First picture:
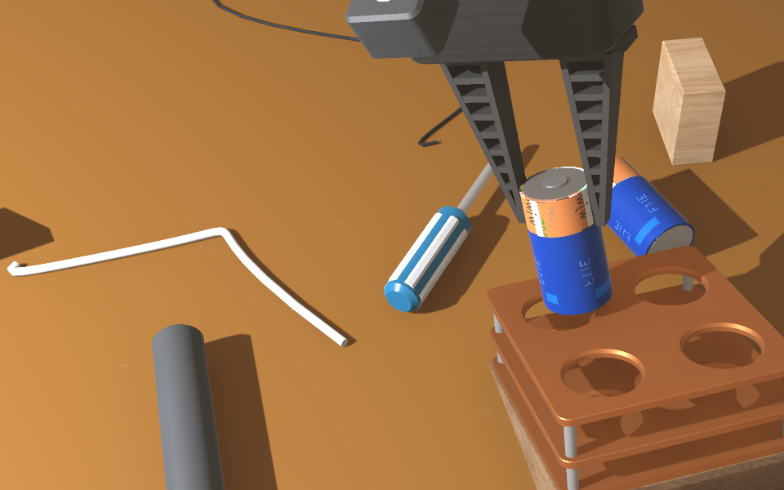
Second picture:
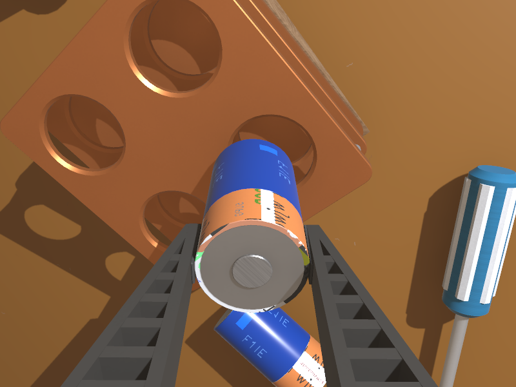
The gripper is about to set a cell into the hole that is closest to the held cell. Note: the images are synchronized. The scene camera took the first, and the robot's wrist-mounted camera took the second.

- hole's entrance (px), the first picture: (560, 309)
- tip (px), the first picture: (578, 295)
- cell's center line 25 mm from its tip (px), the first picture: (569, 251)
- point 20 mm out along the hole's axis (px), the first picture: (557, 273)
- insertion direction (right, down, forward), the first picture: [0.12, 0.87, 0.47]
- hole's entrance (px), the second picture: (271, 157)
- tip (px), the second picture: (253, 176)
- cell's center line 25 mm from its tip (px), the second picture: (252, 207)
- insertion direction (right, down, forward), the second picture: [0.11, -0.51, 0.85]
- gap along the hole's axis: 5.0 mm
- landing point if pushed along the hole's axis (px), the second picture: (254, 171)
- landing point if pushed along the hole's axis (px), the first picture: (578, 304)
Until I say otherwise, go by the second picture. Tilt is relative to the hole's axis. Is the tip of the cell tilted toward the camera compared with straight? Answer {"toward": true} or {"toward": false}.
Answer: {"toward": false}
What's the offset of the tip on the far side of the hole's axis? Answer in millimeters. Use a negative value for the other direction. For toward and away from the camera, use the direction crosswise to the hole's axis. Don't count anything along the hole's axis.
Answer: 7.9
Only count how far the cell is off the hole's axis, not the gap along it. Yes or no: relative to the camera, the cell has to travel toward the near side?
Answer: Yes
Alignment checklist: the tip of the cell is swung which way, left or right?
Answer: left
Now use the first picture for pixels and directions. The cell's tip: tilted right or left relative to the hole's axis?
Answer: right
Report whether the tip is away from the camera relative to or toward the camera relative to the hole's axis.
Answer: away
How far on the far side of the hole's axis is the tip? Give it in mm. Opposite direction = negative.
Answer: 3.5
